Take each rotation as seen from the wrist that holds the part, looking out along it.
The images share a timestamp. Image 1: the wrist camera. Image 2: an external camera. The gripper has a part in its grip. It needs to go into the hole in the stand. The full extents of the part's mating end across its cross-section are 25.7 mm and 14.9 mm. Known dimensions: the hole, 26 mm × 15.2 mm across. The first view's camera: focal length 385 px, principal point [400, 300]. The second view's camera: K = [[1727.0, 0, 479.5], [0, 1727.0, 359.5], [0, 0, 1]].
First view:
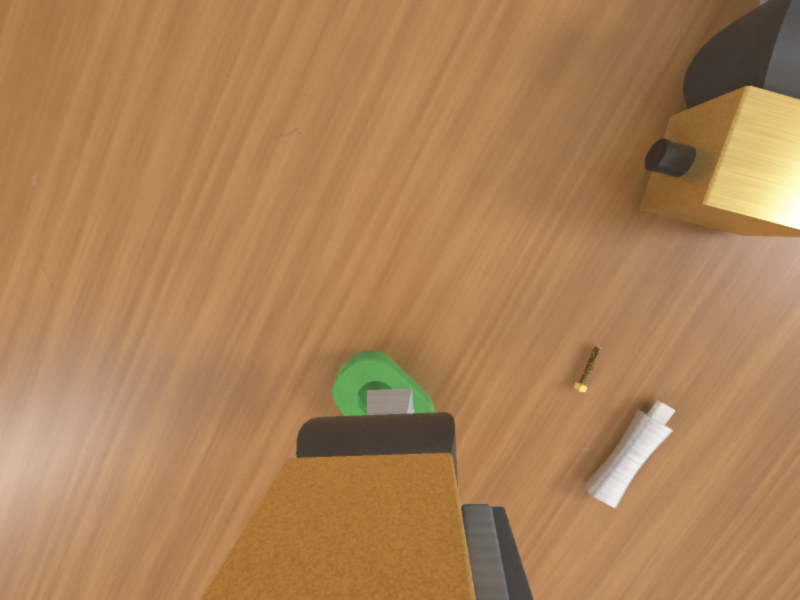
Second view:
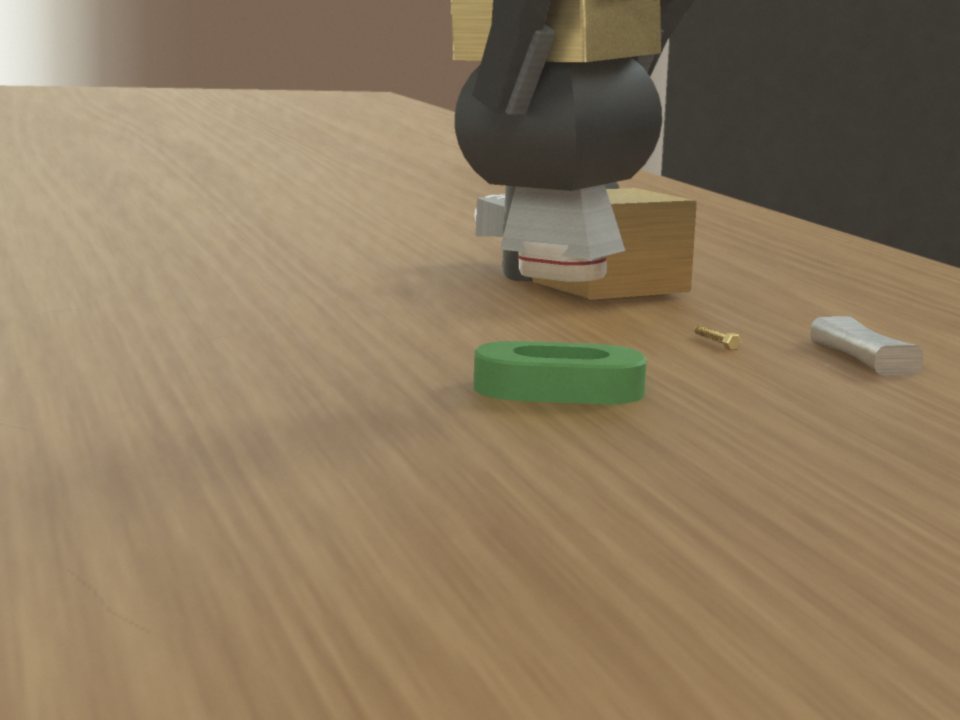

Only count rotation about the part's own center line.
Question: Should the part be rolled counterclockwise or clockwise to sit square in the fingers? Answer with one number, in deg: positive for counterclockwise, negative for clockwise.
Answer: -4
